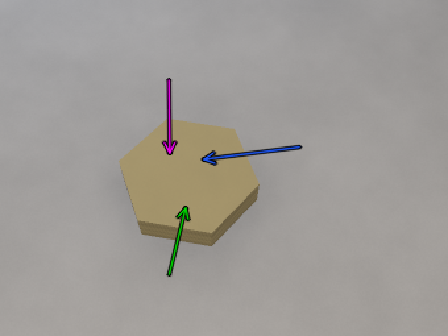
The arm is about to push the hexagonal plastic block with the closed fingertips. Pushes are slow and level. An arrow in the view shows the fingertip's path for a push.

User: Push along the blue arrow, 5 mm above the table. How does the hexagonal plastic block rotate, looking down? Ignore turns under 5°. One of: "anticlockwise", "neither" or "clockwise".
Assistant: anticlockwise
